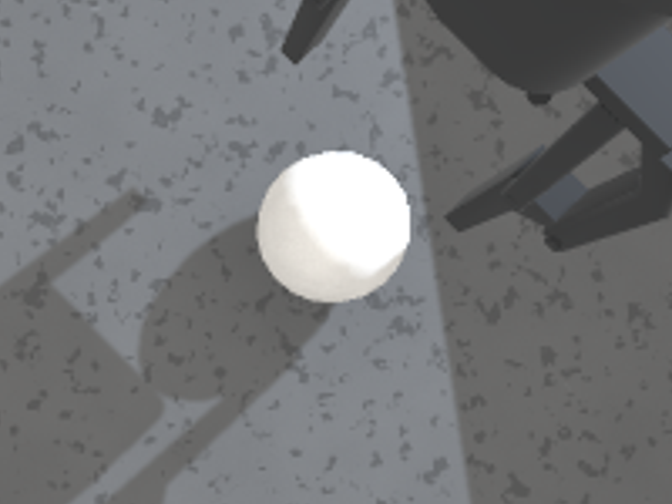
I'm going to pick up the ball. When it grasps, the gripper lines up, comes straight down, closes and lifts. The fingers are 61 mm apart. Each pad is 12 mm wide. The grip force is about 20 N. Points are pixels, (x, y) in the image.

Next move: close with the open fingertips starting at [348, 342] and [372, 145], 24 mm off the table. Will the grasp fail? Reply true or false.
false
